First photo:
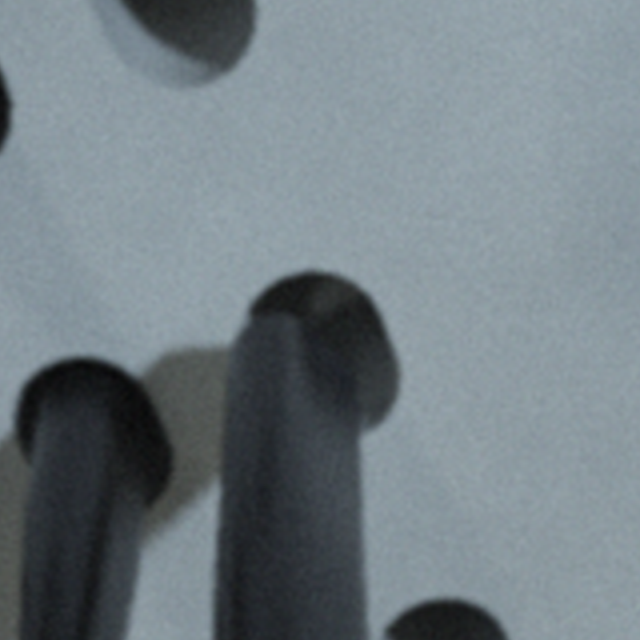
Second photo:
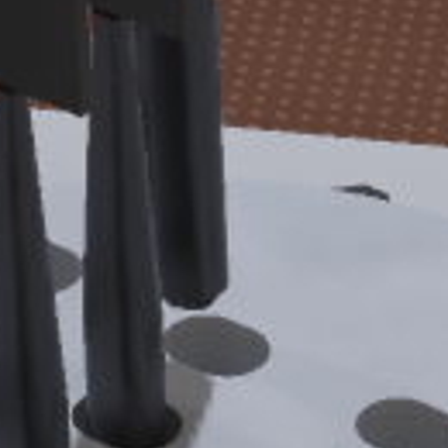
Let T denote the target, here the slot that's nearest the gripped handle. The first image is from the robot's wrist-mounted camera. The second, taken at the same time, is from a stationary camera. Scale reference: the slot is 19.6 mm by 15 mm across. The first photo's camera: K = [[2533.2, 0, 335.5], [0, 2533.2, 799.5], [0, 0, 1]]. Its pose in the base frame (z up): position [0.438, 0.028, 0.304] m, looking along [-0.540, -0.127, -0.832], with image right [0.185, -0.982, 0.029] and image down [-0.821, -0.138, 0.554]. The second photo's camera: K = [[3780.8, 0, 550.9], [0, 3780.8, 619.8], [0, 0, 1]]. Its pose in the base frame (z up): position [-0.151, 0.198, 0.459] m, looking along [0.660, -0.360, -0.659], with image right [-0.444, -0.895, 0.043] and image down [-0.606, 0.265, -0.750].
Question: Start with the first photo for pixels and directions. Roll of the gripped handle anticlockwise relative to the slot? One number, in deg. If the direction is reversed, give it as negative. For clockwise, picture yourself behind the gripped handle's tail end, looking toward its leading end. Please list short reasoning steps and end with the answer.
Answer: Across its leading end, its midline runs from [272, 379] to [314, 342]
Matched to the slot, that would run from [266, 370] to [320, 350]
So it's rolled about 22° anticlockwise
So: 22
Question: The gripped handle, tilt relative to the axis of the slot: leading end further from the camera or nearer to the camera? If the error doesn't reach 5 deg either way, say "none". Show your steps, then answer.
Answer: If it were straight, the gripped handle would be seen about 24° from end-on
It's seen about 23° from end-on
Its tail end leans 24 - 23 = 1° nearer to the camera, so its leading end points further from the camera
So: none
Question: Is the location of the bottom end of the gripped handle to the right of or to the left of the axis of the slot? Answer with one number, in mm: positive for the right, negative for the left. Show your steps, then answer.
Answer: Leading end at [293, 360], slot at [321, 359]
Gap along the axis ≈ 8.7 mm
Pushed straight in, it lands at [292, 325]
Its miss has a component of 27.3 px to the left
Scale that way ≈ 9.76 px/mm
Offset = 27.3 / 9.76 = 2.8 mm
So: -2.8
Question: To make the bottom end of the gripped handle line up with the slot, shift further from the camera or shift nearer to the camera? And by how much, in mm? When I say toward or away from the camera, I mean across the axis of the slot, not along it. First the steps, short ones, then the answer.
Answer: The first photo: leading end at [293, 360], slot at [321, 359]
The second photo: leading end at [189, 299], slot at [216, 345]
Let g be the gap along the axis, d the offset away from the first photo's camera, and s the offset to the right in the first photo
s ≈ -2.8 mm
In the first photo it looks 0.0 mm out along the axis: 0.4 g + 0.91 d + 0.01 s = 0.0
In the second photo it looks 7.9 mm out along the axis: 0.8 g - 0.5 d + 0.35 s = 7.9
Solving: g = 8.7 mm, d = -3.8 mm
So: 3.8 mm further
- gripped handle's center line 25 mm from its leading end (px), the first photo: [292, 469]
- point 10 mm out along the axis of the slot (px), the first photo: [323, 400]
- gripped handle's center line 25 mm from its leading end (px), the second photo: [182, 178]
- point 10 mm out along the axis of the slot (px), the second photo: [215, 298]
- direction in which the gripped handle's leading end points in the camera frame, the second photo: [-0.02, 0.75, 0.66]
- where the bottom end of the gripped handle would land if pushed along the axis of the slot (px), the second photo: [190, 340]
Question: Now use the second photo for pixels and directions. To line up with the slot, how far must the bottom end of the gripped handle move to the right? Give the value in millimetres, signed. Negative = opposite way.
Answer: 4.5
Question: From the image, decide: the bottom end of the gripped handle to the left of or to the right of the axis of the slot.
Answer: left
